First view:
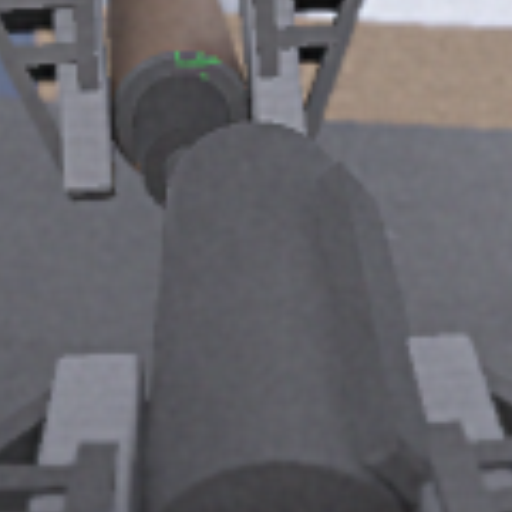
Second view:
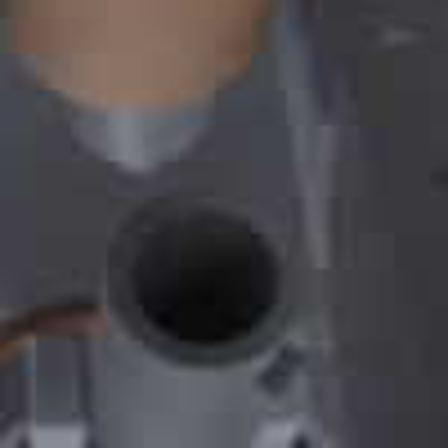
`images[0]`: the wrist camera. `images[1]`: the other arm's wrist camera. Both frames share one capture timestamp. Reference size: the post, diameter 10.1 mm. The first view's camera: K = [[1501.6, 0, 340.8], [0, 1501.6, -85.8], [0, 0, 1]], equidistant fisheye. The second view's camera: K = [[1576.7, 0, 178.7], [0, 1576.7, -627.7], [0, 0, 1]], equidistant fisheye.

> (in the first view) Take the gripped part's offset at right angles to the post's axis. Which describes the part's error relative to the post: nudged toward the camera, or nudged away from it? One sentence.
It's nudged toward the camera.

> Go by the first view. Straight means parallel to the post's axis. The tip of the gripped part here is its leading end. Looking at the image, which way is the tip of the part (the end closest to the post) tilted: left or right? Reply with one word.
right

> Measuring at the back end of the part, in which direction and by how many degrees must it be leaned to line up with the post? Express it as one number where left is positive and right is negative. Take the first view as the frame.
-5°

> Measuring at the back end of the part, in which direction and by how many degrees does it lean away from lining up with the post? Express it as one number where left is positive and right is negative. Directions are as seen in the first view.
+5°

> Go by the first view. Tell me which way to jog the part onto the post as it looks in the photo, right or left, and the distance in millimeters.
Left, 5 millimeters

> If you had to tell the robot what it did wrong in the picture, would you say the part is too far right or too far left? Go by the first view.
I'd say it's too far right.
